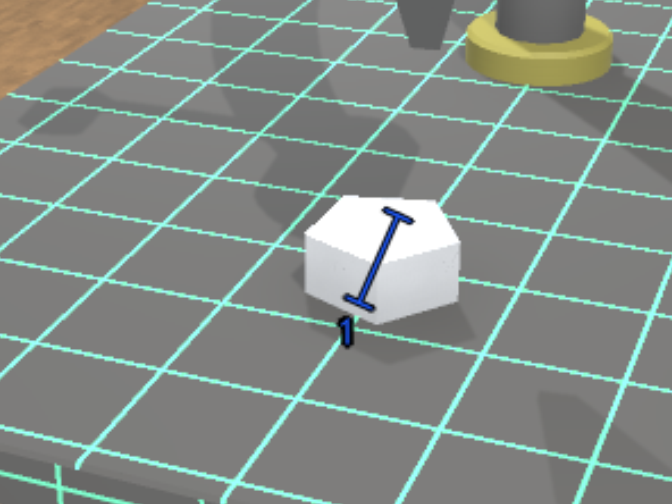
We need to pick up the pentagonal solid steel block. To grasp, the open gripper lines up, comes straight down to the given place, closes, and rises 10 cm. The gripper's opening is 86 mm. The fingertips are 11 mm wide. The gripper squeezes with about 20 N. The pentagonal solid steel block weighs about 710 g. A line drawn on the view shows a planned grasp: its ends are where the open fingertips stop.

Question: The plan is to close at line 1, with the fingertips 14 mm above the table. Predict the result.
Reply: It's held firmly, and lifts cleanly.
